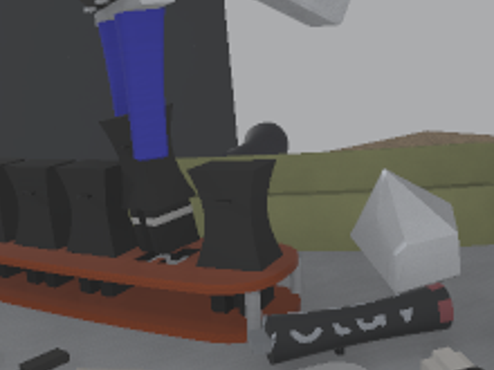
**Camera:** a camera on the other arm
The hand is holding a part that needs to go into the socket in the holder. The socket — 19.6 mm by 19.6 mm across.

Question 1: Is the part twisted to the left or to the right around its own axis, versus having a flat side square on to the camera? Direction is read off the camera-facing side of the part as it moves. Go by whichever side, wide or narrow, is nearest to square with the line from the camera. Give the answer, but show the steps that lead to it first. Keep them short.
Across its bottom, its midline runs from (152, 253) to (187, 239)
Square to the camera, that would run from (149, 251) to (190, 240)
So it's rolled about 29° to the right
So: right
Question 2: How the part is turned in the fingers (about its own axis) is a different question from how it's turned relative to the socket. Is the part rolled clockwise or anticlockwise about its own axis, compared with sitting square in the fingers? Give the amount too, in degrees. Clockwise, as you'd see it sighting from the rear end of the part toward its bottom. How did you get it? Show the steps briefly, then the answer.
Across its bottom, its midline runs from (152, 253) to (187, 239)
Square in the fingers, that would run from (150, 252) to (190, 239)
So it's rolled about 20° anticlockwise
So: anticlockwise, 20°
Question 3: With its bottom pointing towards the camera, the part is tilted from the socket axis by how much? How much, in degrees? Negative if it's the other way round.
2
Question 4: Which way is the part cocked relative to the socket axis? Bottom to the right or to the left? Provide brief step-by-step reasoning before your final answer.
Bottom at (170, 246)
30 mm back along its center line: (150, 172)
If it were straight, that would be at (162, 170)
The difference has a component of 12.2 px to the left
At about 2.63 px/mm, that's 12.2 / 2.63 = 4.6 mm
Its rear end leans asin(4.6 / 30) = 9° that way, so its bottom points to the right
So: right
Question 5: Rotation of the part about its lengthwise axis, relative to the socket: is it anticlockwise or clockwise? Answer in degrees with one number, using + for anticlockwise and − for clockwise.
-24
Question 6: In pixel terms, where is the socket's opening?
(167, 254)
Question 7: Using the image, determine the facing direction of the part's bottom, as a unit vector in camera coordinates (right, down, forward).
[0.25, 0.97, -0.02]
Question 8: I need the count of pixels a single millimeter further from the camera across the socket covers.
0.7
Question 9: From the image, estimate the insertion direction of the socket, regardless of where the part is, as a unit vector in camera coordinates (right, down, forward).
[0.10, 0.99, 0.02]
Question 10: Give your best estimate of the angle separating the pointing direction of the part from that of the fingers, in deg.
9°
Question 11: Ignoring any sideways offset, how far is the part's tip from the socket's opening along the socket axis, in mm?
2.9 mm
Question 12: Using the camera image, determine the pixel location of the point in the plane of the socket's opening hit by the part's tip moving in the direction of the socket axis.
(170, 253)
